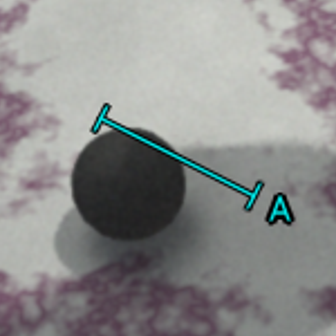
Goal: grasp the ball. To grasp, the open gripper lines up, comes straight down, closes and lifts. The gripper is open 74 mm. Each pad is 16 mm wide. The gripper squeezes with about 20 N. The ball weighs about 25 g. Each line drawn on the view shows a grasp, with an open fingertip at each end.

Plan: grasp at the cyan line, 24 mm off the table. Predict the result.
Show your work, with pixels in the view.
Open fingertips: [100, 118] and [254, 195]
Way in: clear.
The fingers overlap it by 16 mm from their tips.
They meet a corner or a slope.
That's too steep for friction to hold.
Answer: It slips out of the fingers as they lift.
